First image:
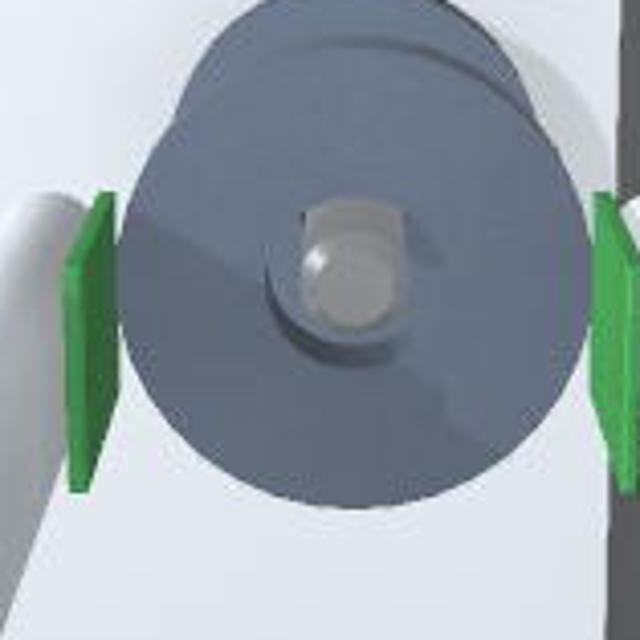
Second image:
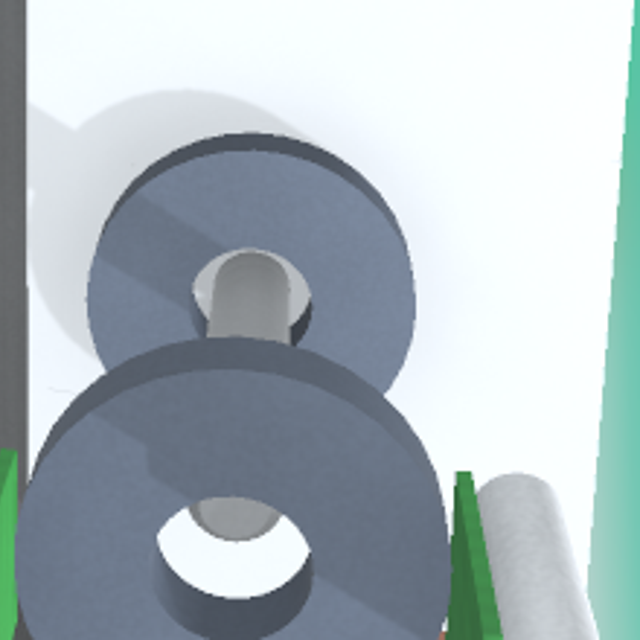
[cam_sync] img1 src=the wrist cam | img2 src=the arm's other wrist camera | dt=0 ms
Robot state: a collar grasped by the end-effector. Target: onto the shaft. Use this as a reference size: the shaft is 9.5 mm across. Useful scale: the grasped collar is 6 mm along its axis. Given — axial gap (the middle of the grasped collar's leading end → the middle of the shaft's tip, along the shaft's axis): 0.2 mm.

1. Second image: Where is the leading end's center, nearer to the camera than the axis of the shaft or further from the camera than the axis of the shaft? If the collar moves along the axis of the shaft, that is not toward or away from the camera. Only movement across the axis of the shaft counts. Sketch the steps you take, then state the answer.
The second image: leading end at [234, 528], shaft at [234, 505]
The first image: leading end at [354, 262], shaft at [354, 287]
Let g be the gap along the axis, d the offset away from the second image's camera, and s the offset to the right in the second image
s ≈ 0.1 mm
In the second image it looks 2.0 mm out along the axis: 0.55 g + 0.83 d = 2.0
In the first image it looks -2.1 mm out along the axis: 0.29 g - 0.95 d - 0.04 s = -2.1
Solving: g = 0.2 mm, d = 2.3 mm
=> Further
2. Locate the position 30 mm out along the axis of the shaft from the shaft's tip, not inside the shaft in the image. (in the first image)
[354, 409]
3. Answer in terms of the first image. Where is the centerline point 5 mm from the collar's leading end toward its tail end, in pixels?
[354, 279]
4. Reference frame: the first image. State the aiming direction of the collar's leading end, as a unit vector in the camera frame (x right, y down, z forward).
[0.00, -0.19, 0.98]
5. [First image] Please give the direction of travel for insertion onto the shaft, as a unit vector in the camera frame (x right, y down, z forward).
[0.00, -0.19, 0.98]
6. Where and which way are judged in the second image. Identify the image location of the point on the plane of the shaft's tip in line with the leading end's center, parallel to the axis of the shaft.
[234, 527]
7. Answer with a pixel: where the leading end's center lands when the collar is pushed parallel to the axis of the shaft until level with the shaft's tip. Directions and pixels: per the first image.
[354, 261]
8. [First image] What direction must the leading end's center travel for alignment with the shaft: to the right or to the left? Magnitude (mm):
0.0 mm
